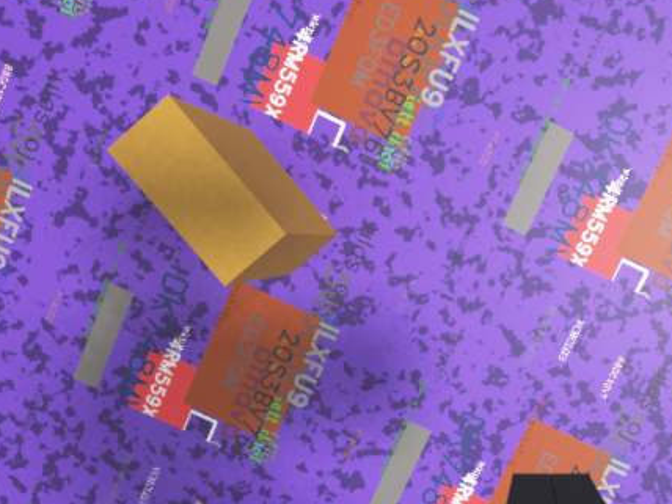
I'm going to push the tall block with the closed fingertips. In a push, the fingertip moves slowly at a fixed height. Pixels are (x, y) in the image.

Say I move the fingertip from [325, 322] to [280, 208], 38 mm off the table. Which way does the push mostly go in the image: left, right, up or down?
up

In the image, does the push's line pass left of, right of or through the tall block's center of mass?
Right of it

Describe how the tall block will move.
It slides, and turns counterclockwise by about 10° (seen from above).
